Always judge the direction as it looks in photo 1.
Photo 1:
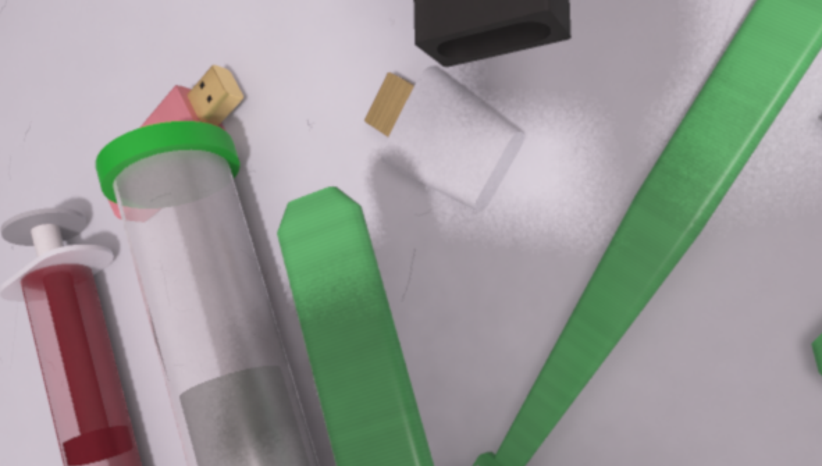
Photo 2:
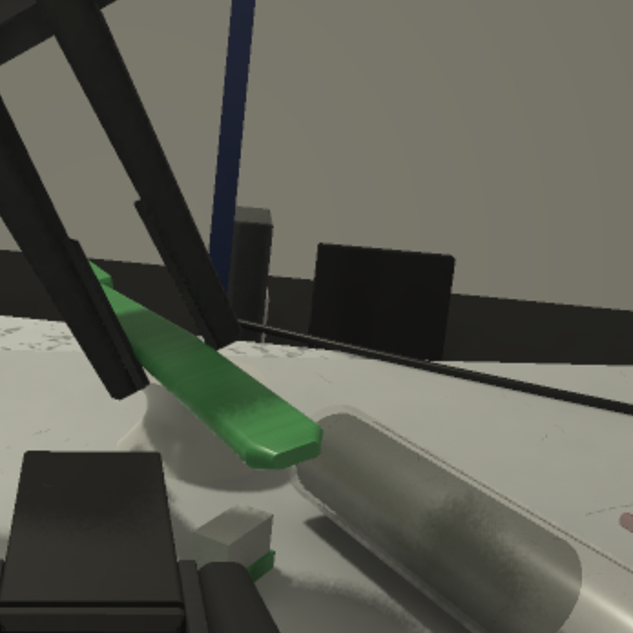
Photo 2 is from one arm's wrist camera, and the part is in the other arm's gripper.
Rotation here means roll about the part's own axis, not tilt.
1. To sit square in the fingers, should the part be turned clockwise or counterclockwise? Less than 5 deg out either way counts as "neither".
Clockwise

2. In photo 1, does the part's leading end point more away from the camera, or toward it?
Away
